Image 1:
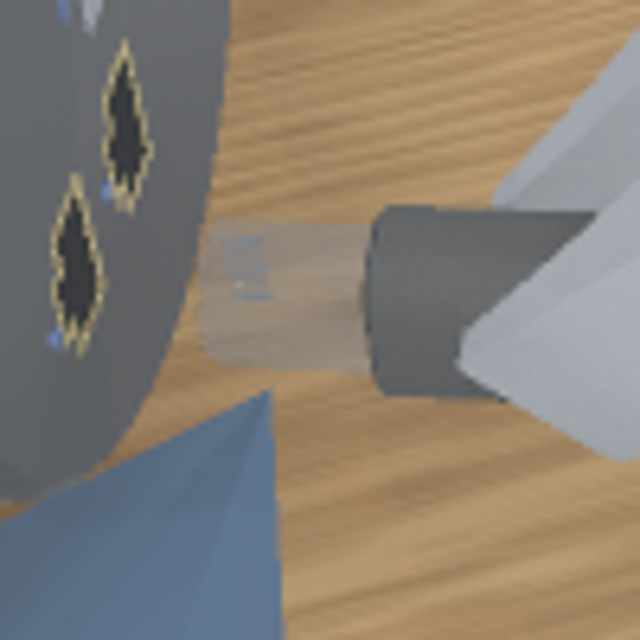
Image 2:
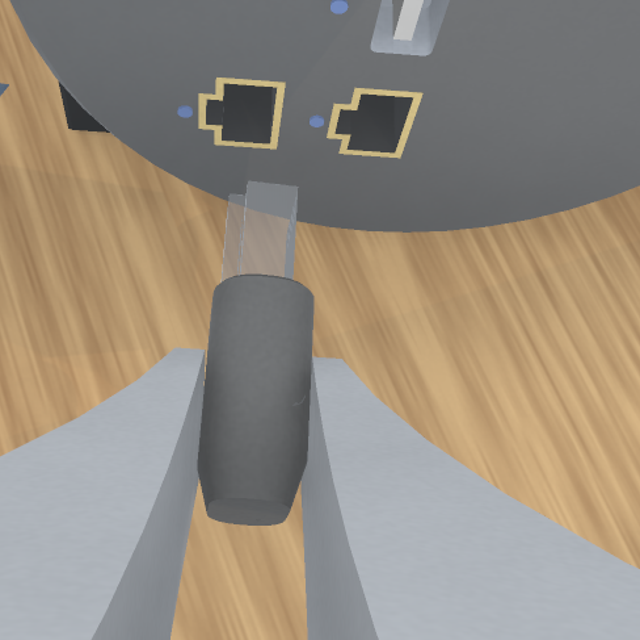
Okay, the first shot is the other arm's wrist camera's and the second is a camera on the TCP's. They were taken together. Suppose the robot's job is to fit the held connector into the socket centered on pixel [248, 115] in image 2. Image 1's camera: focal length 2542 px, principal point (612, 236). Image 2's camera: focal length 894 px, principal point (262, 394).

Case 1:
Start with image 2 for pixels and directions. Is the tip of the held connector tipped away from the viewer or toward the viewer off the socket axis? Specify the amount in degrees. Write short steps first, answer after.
If it were straight, the held connector would be seen about 57° from end-on
It's seen about 56° from end-on
Its back end leans 57 - 56 = 1° toward the viewer, so its tip points away from the viewer
=> away, 1°
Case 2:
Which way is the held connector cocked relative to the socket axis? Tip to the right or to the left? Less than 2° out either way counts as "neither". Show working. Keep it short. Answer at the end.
Tip at (268, 207)
30 mm back along its center line: (254, 411)
If it were straight, that would be at (260, 414)
The difference has a component of 5.7 px to the left
At about 8.03 px/mm, that's 5.7 / 8.03 = 0.7 mm
Its back end leans asin(0.7 / 30) = 1° that way, so its tip points to the right
=> neither
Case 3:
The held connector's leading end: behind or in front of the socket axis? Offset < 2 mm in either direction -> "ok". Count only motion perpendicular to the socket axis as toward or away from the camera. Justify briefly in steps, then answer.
Image 2: tip at (268, 207), socket at (248, 115)
Image 1: tip at (213, 293), socket at (78, 265)
Let g be the gap along the axis, d the offset away from image 2's camera, and s the offset to the right in image 2
s ≈ 3.3 mm
In image 2 it looks 11.9 mm out along the axis: 0.79 g + 0.62 d - 0.01 s = 11.9
In image 1 it looks 1.9 mm across the axis (down is positive): 0.68 d - 0.74 s = 1.9
Solving: g = 10.1 mm, d = 6.4 mm
=> behind
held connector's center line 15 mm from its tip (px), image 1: (381, 300)
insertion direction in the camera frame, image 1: [-0.99, -0.04, 0.10]
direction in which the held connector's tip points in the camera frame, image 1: [-0.99, -0.04, 0.13]
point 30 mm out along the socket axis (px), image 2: (237, 317)
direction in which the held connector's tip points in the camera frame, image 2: [0.06, -0.92, 0.38]
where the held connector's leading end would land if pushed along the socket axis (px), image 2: (270, 145)
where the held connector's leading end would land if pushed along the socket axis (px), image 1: (101, 288)
